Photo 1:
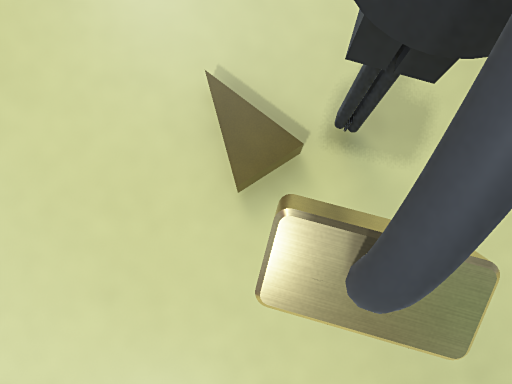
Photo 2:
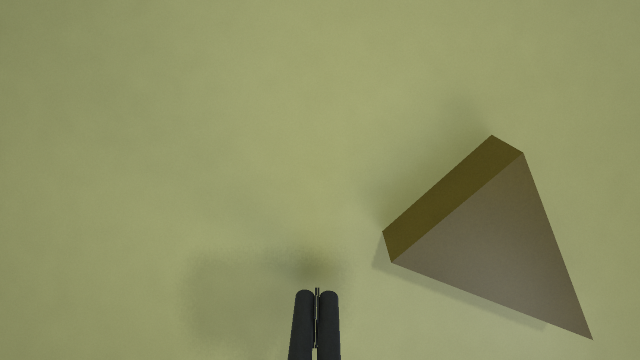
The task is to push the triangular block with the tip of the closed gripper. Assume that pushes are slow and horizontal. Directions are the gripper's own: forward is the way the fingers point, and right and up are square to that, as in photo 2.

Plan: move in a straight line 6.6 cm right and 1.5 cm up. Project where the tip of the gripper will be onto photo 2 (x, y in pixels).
(503, 276)

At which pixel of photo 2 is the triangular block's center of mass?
(491, 243)

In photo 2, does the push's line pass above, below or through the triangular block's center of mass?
Below it

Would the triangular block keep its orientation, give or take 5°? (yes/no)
no
